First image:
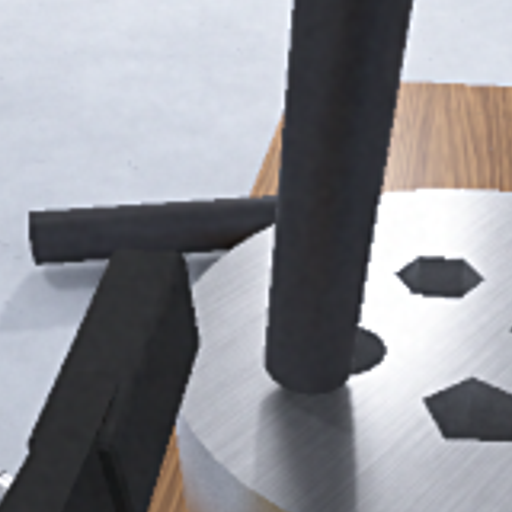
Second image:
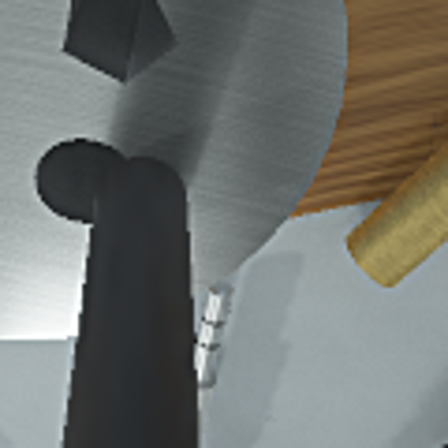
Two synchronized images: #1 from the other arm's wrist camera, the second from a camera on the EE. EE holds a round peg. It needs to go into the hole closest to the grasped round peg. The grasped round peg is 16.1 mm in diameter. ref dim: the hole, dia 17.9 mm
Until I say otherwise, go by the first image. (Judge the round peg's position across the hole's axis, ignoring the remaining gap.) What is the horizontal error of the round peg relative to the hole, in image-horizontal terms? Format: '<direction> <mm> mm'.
left 5.7 mm
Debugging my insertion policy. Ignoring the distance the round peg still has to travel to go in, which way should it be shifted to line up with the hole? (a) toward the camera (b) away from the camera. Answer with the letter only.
b
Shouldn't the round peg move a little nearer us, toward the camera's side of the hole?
No
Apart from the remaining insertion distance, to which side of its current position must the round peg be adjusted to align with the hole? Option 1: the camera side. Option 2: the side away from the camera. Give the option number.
2
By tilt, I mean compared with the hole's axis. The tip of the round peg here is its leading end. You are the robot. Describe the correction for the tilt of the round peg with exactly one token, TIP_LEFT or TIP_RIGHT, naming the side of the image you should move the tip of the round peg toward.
TIP_RIGHT
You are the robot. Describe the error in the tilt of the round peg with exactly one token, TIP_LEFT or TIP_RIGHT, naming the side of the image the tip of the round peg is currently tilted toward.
TIP_LEFT
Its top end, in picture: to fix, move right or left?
left
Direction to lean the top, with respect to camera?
Away from the camera.
